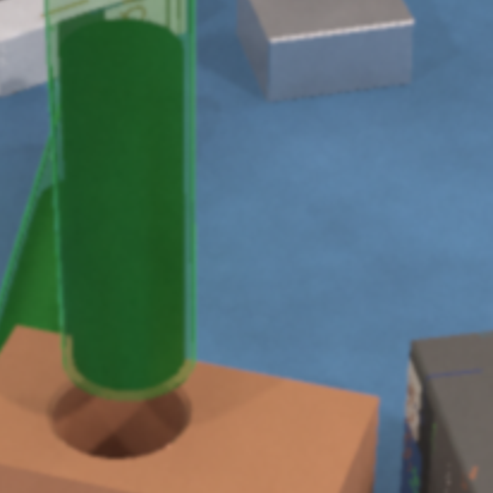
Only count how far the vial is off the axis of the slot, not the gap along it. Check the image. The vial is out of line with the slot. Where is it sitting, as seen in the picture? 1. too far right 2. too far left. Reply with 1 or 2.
1
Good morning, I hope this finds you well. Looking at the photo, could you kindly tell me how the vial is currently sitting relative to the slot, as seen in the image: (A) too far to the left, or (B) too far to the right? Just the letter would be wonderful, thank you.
B
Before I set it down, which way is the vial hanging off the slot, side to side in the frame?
Right
